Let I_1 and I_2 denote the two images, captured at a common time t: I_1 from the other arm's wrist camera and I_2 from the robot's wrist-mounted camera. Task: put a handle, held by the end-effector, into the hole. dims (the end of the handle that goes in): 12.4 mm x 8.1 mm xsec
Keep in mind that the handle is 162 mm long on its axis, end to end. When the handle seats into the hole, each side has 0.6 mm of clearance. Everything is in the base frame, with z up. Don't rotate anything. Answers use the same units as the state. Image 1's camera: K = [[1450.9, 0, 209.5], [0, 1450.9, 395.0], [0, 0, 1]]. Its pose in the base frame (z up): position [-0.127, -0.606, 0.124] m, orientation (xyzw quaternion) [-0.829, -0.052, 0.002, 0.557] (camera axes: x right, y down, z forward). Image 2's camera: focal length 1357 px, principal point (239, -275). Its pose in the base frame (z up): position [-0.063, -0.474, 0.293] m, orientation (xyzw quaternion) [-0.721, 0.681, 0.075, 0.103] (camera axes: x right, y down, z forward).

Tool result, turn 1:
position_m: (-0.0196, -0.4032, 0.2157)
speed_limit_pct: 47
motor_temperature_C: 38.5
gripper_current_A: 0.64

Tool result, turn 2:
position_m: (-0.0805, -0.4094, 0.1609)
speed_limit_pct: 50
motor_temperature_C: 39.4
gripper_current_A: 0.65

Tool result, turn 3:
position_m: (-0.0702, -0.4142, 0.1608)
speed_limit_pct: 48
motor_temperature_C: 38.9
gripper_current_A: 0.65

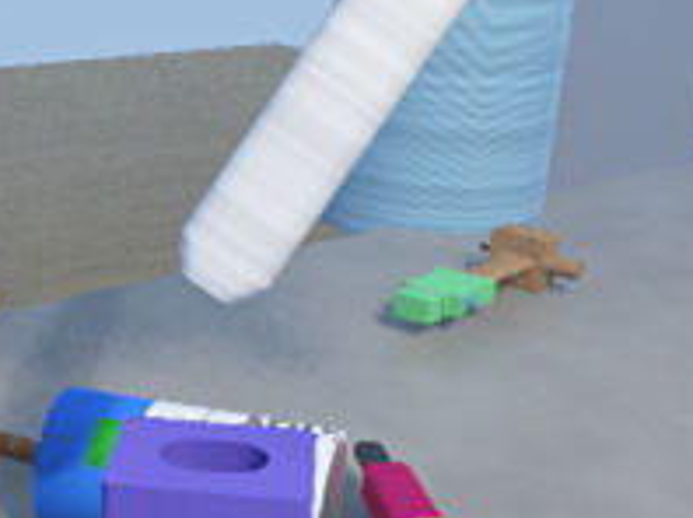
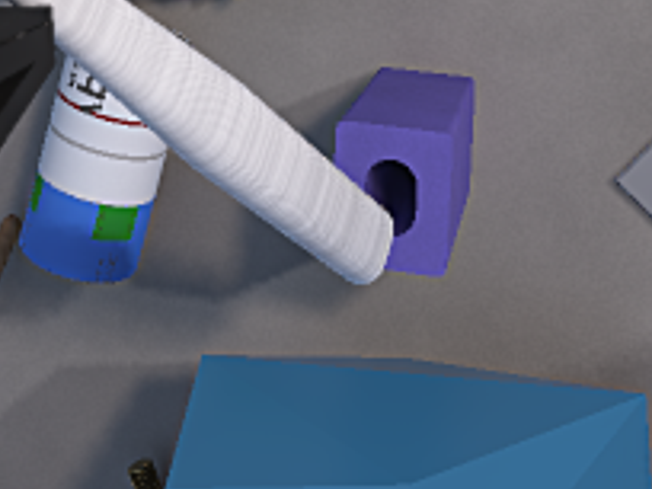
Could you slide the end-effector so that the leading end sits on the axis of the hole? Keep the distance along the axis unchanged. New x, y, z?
(-0.0680, -0.4136, 0.1608)
